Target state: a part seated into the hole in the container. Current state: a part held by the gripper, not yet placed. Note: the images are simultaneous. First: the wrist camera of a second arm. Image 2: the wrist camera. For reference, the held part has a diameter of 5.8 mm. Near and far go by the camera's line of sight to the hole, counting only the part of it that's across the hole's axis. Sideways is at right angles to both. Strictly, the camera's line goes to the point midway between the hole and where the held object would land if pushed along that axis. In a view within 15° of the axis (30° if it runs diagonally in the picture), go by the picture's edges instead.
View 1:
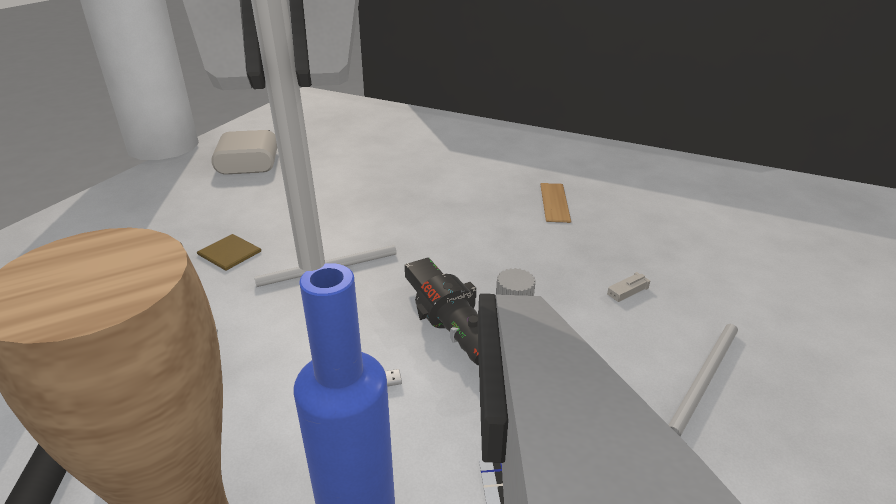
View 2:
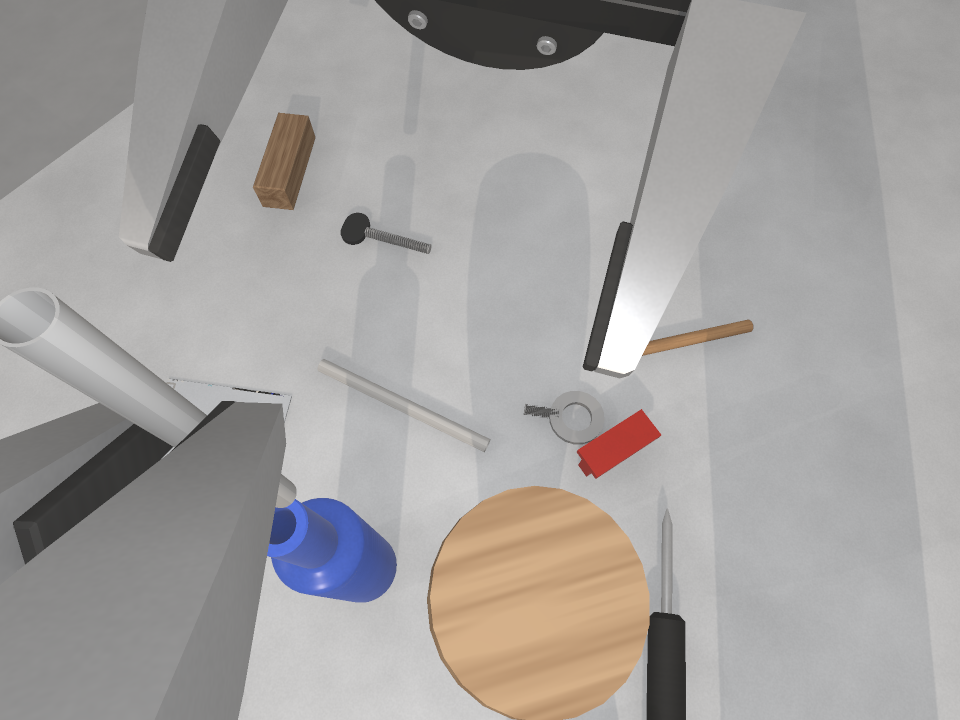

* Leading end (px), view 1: x=311, y=263
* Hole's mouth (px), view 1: x=326, y=277
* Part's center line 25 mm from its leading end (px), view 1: x=295, y=160
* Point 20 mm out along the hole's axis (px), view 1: x=317, y=204
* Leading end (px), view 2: x=282, y=493
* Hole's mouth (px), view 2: x=277, y=525
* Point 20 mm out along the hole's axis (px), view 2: x=244, y=509
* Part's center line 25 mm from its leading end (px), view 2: x=240, y=464
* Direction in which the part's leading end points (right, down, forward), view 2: [-0.02, 0.40, 0.92]
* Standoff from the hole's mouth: 8 mm
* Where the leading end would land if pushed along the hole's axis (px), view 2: x=293, y=501
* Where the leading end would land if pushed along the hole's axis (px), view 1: x=316, y=292
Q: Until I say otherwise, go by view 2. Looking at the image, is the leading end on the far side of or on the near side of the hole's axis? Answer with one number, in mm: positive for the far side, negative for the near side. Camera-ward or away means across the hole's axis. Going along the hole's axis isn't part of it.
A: 0
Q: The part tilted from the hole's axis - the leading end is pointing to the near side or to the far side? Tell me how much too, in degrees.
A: 1° to the far side
